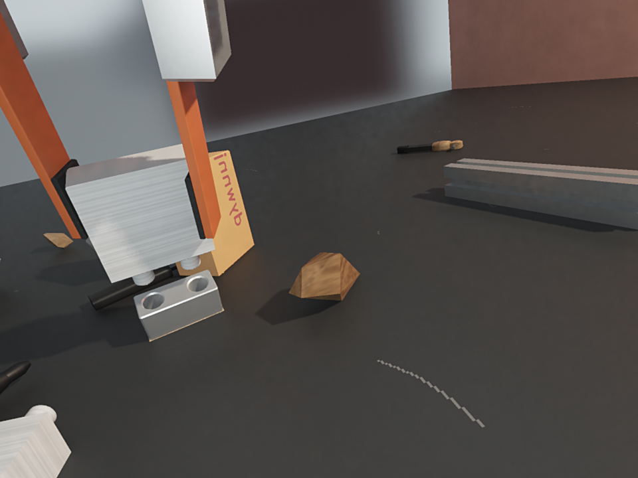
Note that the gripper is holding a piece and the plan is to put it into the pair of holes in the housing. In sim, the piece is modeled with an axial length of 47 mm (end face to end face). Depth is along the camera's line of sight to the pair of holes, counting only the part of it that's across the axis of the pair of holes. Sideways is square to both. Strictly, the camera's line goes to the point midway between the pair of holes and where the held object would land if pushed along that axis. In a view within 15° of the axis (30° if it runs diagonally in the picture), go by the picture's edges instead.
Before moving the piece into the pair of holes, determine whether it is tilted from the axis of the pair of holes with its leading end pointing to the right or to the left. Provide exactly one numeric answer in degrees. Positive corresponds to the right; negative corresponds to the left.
0
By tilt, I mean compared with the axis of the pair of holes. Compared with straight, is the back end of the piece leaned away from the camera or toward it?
Away from the camera
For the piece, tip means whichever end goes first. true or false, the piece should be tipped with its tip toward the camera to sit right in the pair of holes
false
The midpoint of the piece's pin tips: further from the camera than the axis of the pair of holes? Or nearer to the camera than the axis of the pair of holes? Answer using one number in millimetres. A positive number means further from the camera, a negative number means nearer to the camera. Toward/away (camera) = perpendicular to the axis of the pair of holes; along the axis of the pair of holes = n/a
4.1
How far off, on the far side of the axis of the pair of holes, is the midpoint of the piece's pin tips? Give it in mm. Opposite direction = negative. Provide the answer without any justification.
4.1
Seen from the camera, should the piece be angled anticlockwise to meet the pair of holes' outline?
Yes
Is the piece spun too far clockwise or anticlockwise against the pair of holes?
clockwise
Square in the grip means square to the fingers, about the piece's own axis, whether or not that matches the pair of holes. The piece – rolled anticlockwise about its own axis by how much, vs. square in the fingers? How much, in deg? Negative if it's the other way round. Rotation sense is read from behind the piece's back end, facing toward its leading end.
28
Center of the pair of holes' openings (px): (175, 292)
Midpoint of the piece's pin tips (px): (168, 272)
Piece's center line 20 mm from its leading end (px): (154, 231)
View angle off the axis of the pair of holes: 45°
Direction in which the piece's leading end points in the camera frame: [0.04, 0.81, 0.59]
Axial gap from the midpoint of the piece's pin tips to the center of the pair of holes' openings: 7.8 mm
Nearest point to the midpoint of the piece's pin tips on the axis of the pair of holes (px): (171, 278)
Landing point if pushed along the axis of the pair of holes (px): (173, 285)
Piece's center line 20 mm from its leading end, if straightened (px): (154, 233)
